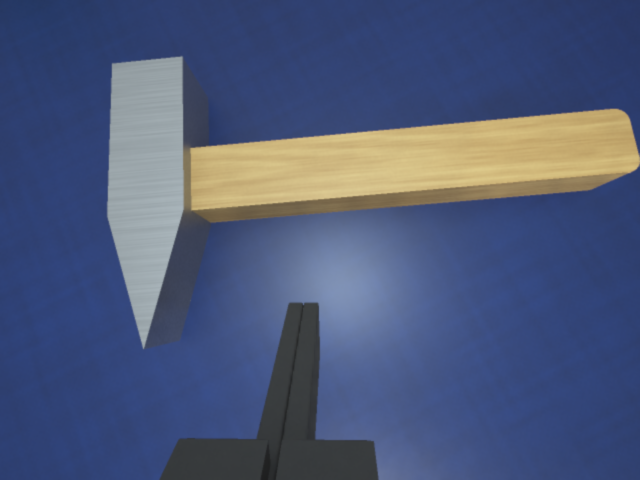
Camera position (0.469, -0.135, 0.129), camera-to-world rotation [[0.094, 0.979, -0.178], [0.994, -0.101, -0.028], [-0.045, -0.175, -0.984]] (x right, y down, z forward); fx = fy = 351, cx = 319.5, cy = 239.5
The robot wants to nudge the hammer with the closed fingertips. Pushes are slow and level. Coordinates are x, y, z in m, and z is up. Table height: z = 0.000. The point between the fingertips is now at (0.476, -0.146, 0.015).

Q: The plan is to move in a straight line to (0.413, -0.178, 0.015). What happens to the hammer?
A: It slides, and turns counterclockwise by about 25° (seen from above).
